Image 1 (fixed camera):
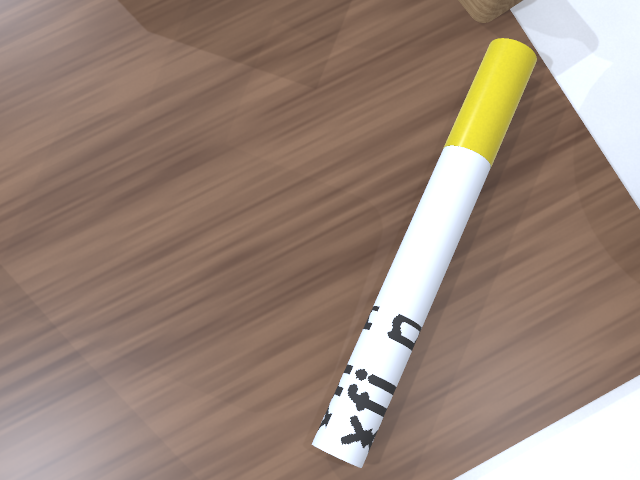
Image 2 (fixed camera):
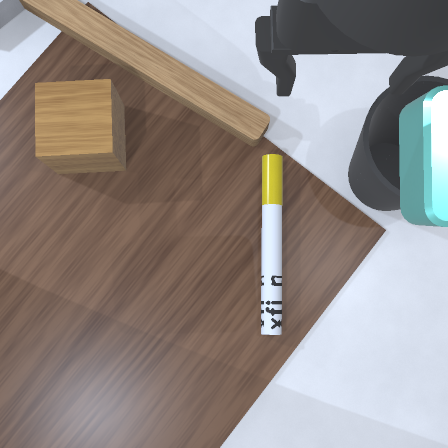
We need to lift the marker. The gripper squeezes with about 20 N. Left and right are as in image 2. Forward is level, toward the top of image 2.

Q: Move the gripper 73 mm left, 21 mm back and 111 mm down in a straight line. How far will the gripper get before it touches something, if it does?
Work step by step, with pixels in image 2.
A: Path of the gripper's tip: (339, 86) to (214, 168)
Height above the table: 141 mm to 31 mm
Nothing is in the way.
Answer: All the way
